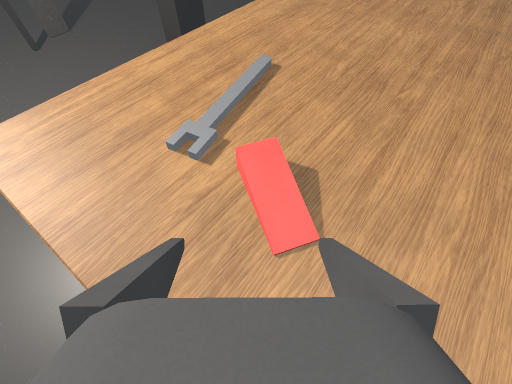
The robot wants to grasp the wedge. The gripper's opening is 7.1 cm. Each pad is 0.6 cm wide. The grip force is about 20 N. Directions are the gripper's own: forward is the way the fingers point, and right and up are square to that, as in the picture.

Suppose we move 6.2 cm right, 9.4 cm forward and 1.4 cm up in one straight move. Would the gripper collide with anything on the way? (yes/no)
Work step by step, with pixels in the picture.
Path of the gripper's tip: (251, 242) to (323, 179)
Height above the table: 8.1 cm to 3.1 cm
Nothing is in the way.
Answer: no

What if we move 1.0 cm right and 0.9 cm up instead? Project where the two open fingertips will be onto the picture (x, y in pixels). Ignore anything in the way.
(202, 227) and (338, 227)

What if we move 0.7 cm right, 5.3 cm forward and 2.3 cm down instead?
(213, 238) and (308, 238)

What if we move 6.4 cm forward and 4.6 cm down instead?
(208, 259) and (295, 258)

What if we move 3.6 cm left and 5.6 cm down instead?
(128, 331) and (250, 330)
